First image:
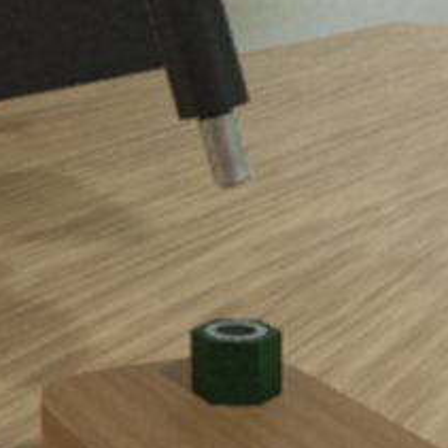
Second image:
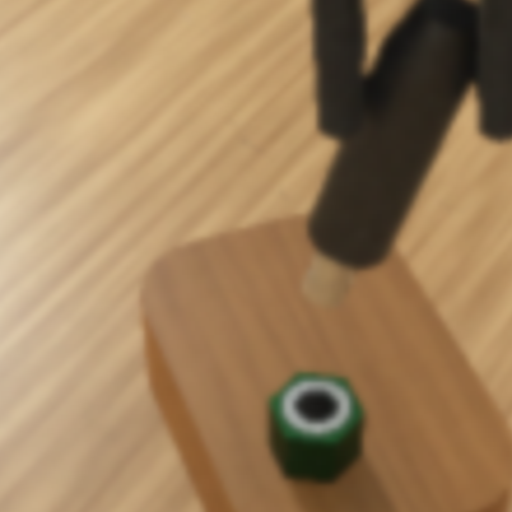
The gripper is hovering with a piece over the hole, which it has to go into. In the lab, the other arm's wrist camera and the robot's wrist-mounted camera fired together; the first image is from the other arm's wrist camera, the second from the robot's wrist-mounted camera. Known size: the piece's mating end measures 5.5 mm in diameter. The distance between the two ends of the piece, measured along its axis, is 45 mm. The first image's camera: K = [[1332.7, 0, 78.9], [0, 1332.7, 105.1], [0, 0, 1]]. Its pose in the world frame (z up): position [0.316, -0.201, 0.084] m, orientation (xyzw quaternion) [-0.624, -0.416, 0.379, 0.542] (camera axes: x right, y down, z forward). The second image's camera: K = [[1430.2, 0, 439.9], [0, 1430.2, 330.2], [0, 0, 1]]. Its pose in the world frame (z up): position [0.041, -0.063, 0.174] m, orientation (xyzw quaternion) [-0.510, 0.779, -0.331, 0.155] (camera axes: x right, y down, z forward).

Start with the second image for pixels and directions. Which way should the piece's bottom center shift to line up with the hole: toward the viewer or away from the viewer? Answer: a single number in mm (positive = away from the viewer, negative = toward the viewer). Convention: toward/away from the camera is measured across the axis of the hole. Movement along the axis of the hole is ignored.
0
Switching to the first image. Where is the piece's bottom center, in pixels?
[234, 184]
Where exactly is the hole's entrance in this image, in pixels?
[235, 330]
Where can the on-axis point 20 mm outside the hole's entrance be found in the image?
[234, 193]
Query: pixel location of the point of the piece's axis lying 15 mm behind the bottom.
[206, 82]
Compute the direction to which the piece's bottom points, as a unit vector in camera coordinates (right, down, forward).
[0.27, 0.96, 0.08]
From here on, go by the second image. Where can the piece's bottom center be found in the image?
[322, 295]
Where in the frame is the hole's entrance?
[316, 406]
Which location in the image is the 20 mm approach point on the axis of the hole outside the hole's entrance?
[321, 302]
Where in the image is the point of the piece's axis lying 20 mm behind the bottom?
[373, 181]
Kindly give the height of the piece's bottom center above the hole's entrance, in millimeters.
21
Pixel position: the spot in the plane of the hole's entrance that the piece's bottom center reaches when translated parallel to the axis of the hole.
[316, 406]
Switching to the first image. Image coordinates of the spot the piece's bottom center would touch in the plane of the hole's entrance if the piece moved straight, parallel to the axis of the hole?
[235, 330]
